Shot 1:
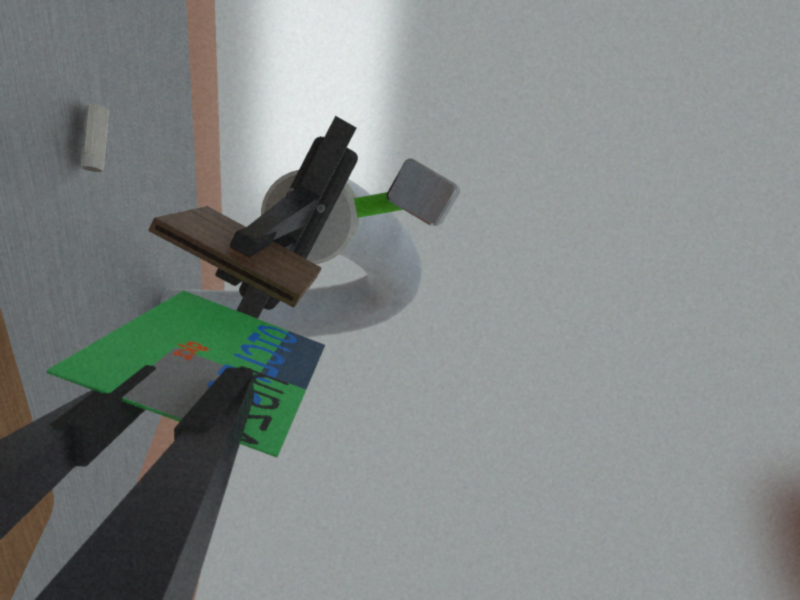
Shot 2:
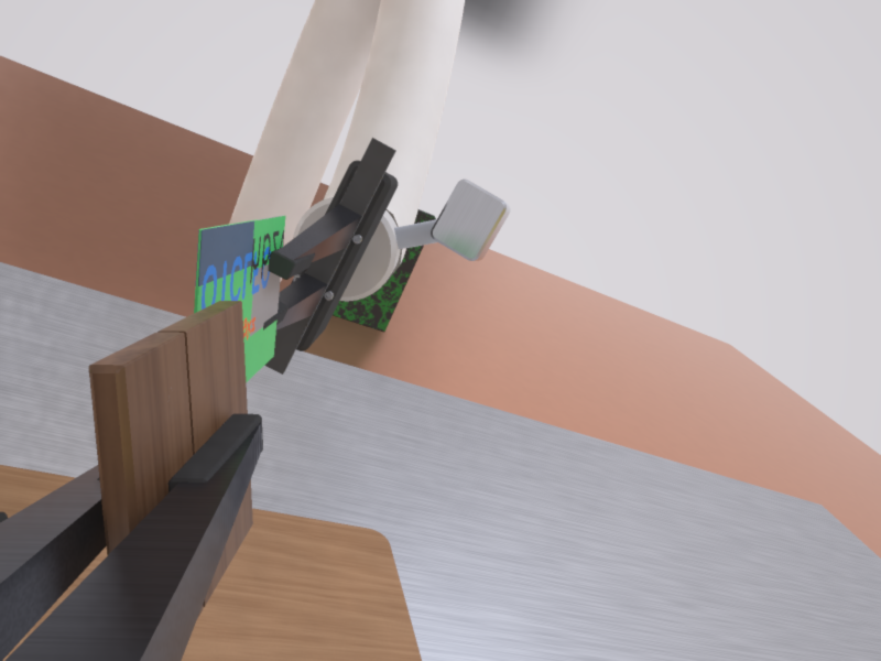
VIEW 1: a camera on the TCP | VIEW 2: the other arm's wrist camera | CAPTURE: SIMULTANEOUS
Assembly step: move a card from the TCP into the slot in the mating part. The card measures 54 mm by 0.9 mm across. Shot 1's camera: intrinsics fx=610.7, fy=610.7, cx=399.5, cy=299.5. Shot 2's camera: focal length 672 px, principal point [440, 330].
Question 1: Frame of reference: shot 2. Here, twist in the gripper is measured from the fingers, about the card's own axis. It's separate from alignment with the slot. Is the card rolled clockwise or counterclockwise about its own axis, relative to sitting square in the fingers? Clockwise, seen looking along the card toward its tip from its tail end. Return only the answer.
clockwise

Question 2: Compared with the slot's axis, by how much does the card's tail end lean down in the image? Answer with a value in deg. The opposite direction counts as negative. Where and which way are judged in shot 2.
0

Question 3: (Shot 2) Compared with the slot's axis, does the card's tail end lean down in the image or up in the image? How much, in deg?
0 degrees

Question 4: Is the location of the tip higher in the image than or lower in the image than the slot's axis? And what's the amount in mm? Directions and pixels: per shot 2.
higher, 19.2 mm

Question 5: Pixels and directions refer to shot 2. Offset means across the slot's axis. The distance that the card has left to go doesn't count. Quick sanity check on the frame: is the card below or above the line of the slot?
Above

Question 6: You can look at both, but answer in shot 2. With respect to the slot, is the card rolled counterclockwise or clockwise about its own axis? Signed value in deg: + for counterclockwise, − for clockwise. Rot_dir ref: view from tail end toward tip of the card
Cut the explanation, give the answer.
7
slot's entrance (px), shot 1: [224, 263]
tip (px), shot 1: [255, 318]
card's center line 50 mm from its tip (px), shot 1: [212, 363]
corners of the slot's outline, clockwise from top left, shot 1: [157, 225], [292, 296], [290, 300], [155, 229]
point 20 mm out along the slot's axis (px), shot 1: [207, 273]
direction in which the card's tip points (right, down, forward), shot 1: [0.01, -0.22, 0.98]
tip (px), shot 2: [193, 336]
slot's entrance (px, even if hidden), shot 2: [237, 416]
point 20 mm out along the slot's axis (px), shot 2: [259, 392]
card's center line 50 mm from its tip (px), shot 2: [251, 303]
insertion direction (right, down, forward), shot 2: [-0.01, 0.21, -0.98]
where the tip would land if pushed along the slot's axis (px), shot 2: [186, 341]
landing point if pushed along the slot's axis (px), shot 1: [258, 315]

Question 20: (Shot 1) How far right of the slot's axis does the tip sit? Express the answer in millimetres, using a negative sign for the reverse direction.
11.1

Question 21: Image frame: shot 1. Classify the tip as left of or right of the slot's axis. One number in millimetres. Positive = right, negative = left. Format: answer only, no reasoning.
11.1

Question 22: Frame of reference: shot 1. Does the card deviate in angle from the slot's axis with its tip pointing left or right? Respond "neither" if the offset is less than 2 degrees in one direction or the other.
neither
